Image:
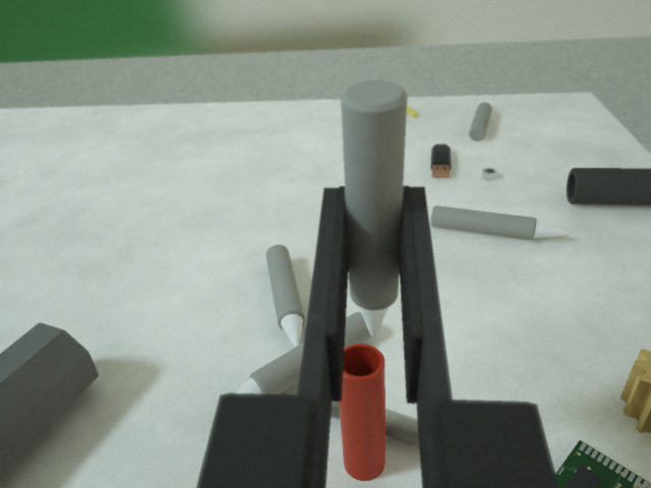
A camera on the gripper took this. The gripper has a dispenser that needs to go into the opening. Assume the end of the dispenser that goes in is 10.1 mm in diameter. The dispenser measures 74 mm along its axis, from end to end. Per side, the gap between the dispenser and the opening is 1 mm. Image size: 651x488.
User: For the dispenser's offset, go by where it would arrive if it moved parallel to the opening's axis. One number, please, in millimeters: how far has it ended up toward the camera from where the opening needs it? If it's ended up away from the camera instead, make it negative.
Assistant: -0.6 mm

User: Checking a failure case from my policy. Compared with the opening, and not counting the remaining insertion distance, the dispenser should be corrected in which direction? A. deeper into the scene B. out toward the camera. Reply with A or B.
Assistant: B

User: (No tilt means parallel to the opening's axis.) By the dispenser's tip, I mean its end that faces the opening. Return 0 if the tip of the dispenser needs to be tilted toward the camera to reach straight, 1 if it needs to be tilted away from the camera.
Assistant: 0

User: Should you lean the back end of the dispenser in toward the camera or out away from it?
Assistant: away

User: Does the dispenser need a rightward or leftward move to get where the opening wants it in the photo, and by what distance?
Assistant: Leftward, 4.2 mm

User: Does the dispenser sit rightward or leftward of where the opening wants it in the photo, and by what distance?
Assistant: Rightward, 4.2 mm

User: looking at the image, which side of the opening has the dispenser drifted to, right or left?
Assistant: right
